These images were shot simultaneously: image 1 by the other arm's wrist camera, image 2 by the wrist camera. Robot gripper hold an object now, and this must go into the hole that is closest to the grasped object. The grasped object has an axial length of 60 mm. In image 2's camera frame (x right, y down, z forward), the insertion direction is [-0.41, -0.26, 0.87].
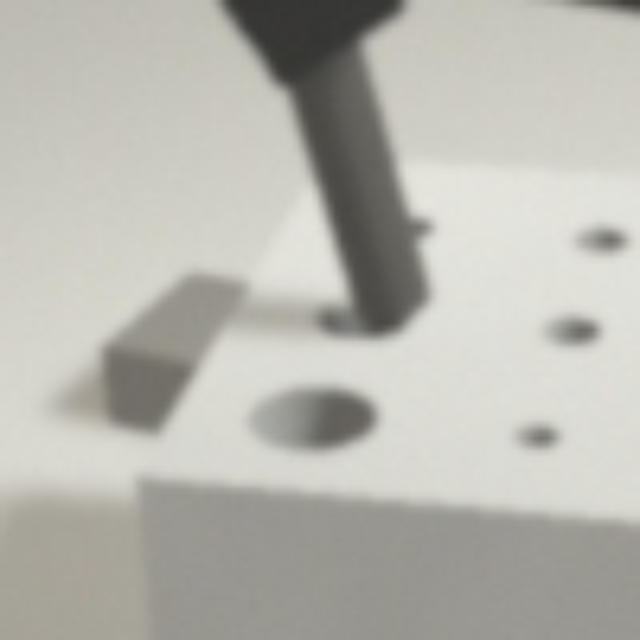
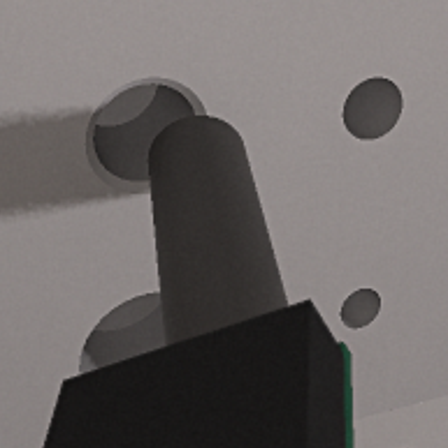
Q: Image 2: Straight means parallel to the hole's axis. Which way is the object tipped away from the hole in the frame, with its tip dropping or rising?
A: rising

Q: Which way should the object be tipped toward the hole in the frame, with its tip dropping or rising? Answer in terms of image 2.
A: dropping

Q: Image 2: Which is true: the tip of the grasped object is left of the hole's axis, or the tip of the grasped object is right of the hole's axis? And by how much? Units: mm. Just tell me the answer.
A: 3.7 mm right

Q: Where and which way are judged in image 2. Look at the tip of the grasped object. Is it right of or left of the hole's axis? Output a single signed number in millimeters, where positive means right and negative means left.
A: 3.7

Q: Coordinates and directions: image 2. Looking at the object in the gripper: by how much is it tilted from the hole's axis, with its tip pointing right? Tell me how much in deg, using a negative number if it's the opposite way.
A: 12

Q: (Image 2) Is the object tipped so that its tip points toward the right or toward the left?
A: Its tip points toward the right.

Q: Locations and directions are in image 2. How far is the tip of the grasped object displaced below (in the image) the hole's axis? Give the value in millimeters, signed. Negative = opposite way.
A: 1.7

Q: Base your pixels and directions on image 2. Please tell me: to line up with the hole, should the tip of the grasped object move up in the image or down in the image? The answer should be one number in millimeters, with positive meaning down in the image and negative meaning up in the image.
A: -1.7
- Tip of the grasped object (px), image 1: (393,302)
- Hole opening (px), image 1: (363,316)
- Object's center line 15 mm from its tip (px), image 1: (358,184)
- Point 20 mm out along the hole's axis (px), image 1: (356,149)
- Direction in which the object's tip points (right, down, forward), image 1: [0.25, 0.78, 0.57]
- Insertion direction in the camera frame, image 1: [0.04, 0.85, 0.53]
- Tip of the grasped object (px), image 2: (197,158)
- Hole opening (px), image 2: (148,136)
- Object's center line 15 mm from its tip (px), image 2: (215,256)
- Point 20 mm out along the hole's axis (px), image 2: (215,236)
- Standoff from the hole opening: 2.8 mm
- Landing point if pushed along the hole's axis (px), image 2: (188,146)
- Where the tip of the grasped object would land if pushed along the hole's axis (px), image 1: (394,324)

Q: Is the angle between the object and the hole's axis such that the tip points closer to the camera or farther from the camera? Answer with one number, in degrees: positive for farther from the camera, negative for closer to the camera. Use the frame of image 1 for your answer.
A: 4

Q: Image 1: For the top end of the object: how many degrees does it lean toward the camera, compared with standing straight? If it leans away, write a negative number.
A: +4°

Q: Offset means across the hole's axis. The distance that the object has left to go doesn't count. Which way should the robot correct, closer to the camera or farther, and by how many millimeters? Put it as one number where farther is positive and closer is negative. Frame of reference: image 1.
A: +2.4 mm

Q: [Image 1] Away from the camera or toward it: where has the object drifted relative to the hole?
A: Toward it
